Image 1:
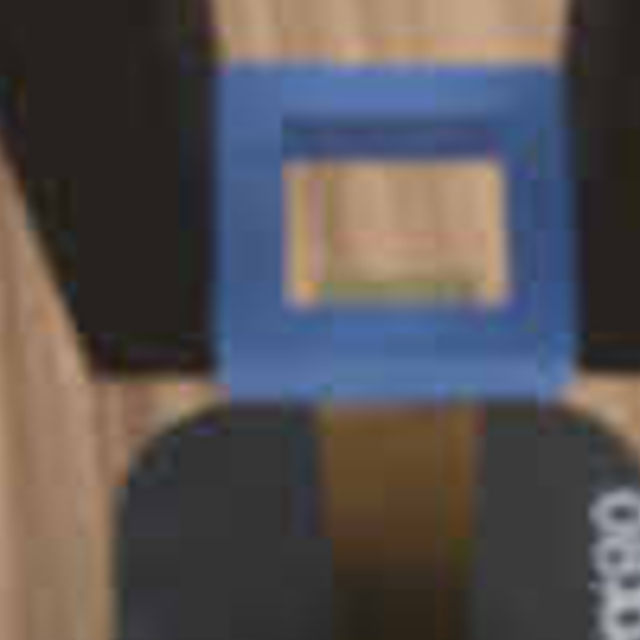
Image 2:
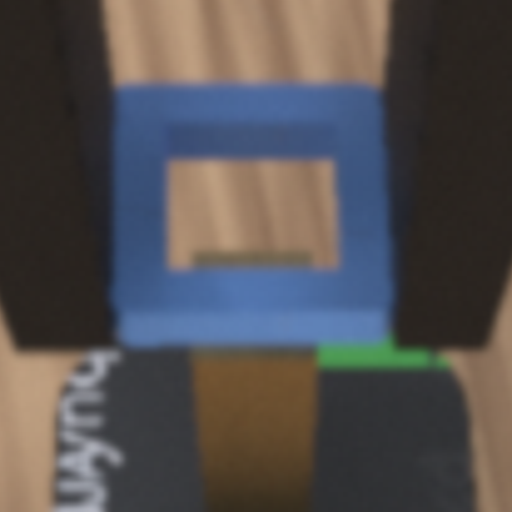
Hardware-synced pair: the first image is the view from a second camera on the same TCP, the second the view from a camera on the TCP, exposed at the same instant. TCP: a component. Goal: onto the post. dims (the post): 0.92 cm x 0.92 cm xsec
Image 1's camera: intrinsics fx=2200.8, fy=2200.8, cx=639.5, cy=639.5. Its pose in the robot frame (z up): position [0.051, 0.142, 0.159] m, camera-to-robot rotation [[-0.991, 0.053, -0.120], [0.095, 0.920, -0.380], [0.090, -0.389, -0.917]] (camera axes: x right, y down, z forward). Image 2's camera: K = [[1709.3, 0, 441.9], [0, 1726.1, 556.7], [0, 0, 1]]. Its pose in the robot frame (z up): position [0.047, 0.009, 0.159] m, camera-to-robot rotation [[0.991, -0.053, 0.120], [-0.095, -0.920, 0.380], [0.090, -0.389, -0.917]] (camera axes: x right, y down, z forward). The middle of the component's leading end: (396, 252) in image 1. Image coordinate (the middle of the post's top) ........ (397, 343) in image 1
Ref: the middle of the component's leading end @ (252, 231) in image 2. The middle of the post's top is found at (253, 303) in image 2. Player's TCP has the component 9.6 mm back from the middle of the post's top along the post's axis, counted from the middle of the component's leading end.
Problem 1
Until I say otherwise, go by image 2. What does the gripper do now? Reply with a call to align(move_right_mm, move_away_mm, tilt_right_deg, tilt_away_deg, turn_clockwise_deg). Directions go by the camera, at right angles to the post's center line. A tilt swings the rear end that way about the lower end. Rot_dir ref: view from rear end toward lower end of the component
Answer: align(0.0, 0.0, 0, 0, 0)
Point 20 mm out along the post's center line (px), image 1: (393, 137)
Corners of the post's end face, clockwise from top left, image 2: (191, 250), (313, 250), (317, 357), (192, 358)
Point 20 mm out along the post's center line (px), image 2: (250, 139)
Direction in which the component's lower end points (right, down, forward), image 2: [-0.09, 0.39, 0.92]
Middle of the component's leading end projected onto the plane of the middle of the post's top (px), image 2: (253, 303)
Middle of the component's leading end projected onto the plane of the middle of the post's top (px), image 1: (397, 343)
